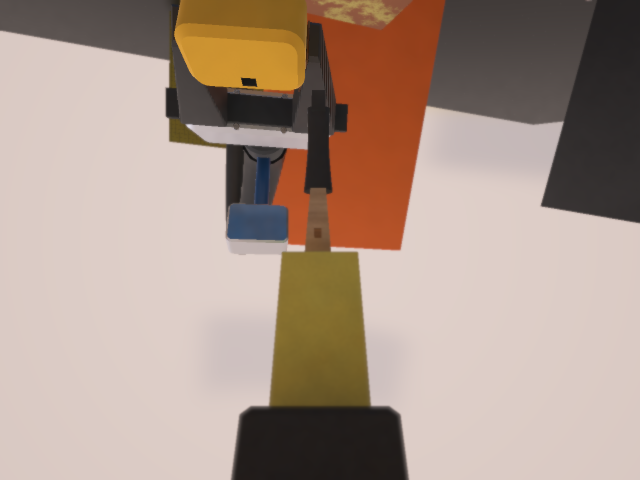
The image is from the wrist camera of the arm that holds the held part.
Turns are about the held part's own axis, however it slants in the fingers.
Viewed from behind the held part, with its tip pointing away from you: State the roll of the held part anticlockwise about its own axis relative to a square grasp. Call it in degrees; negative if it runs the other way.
0
